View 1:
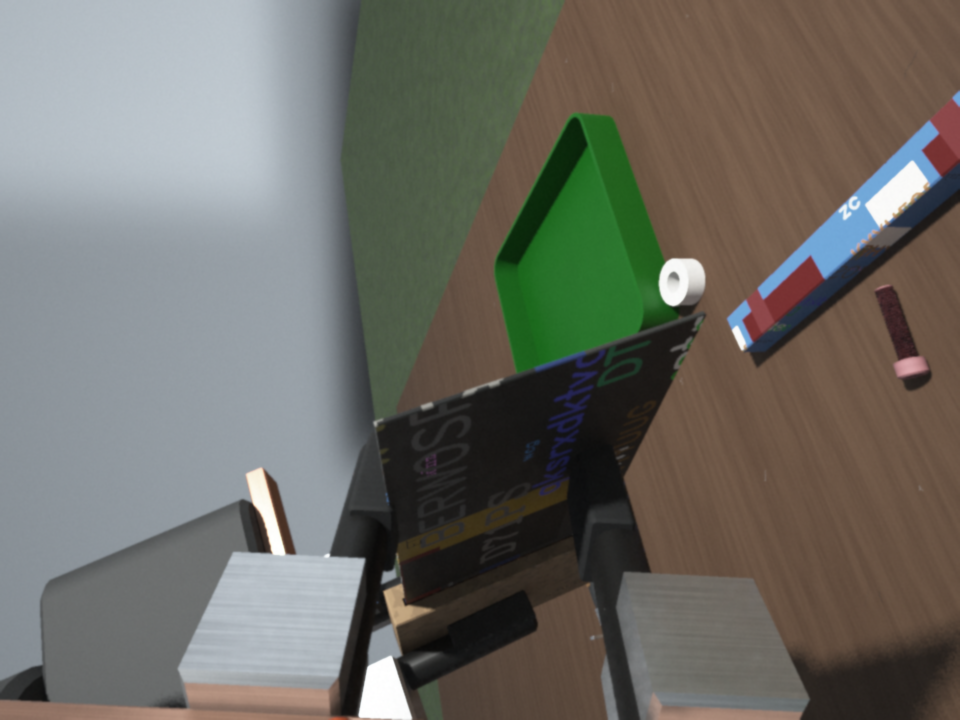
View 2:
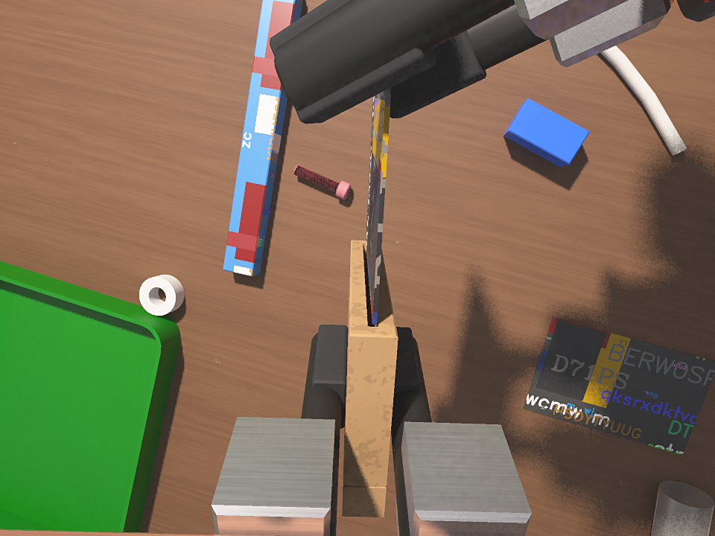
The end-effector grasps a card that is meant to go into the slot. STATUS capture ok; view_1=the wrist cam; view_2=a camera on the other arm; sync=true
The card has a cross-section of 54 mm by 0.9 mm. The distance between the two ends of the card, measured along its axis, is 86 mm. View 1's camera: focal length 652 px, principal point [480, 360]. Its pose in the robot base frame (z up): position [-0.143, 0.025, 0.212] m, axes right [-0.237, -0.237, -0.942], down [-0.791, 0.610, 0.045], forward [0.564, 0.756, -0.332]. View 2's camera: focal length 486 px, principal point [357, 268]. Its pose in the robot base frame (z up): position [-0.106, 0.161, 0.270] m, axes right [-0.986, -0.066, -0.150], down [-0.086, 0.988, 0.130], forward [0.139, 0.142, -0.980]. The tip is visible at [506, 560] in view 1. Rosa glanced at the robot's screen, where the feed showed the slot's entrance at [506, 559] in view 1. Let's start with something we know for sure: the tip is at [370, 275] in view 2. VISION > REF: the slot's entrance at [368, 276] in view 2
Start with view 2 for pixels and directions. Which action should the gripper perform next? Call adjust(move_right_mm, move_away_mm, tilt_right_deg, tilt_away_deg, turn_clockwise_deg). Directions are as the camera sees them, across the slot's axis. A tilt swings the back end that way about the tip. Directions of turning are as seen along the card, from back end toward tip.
adjust(-0.3, 0.1, 0, 0, 0)
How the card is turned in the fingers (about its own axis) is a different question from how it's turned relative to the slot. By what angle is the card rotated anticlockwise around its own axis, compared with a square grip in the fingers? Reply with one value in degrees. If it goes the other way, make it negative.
25
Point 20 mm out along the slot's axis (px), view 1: [513, 530]
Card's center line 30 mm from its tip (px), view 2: [376, 151]
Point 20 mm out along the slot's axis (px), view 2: [373, 195]
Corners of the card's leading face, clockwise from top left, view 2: [365, 245], [368, 245], [376, 321], [371, 321]
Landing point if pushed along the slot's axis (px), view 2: [370, 276]
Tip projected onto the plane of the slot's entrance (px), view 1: [506, 560]
